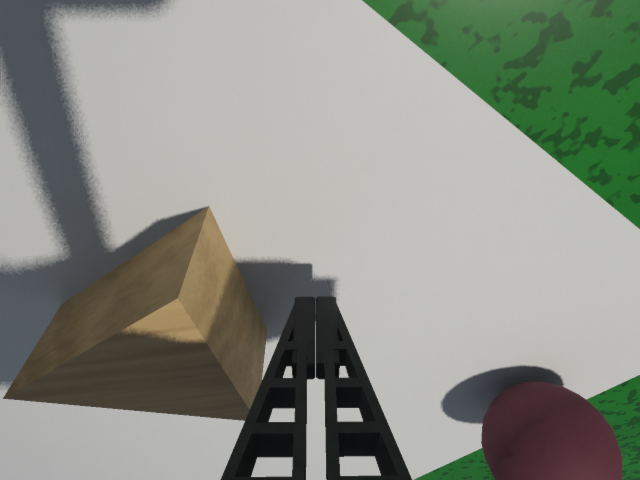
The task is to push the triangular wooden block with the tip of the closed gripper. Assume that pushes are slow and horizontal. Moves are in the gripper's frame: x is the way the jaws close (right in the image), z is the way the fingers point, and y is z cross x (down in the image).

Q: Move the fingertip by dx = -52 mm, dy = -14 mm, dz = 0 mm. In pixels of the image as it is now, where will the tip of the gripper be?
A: (152, 276)

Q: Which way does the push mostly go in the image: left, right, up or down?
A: left

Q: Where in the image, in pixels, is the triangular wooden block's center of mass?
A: (164, 328)

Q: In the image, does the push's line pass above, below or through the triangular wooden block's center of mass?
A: Above it

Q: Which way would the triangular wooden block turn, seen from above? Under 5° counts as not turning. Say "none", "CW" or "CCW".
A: CCW

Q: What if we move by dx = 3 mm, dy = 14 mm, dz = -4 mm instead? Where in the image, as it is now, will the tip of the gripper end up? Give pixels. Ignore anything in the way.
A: (324, 337)

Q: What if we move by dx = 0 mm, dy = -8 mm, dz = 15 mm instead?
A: (316, 256)
